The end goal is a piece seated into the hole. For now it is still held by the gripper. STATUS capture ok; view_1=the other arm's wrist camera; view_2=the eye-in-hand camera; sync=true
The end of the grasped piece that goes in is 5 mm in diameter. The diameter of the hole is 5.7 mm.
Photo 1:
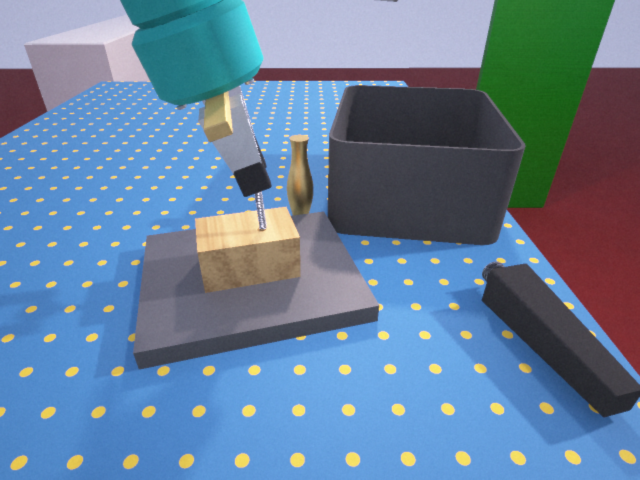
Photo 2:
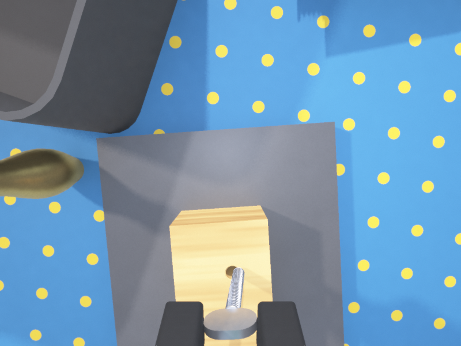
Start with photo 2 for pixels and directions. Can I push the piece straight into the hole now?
Not yet. Tilt the piece's rear end 6° right and 3° towards the camera, pivoting on its tip. Move the piece 2.6 mm left and 0.9 mm away from the camera. Then guide it straight in.
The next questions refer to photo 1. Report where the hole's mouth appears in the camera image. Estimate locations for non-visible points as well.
x=261, y=228
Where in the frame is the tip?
x=263, y=227
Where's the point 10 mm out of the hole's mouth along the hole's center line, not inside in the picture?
x=260, y=215
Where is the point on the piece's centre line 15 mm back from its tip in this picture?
x=260, y=206
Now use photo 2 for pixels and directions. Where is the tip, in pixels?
x=238, y=272
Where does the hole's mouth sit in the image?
x=232, y=273
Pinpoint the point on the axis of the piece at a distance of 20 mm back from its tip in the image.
x=234, y=298
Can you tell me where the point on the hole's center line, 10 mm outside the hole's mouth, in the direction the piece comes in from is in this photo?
x=232, y=283
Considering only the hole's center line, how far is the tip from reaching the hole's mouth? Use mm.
2.2 mm
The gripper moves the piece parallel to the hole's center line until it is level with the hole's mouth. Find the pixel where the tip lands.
x=238, y=270
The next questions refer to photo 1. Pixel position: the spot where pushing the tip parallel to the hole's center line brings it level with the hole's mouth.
x=263, y=230
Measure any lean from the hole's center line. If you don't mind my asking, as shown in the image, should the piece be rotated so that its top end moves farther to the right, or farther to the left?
Its top end should move 3° farther to the right.
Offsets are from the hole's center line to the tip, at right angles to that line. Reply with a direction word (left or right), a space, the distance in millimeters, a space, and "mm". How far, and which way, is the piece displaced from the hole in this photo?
right 1.2 mm
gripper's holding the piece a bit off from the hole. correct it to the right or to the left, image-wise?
to the left
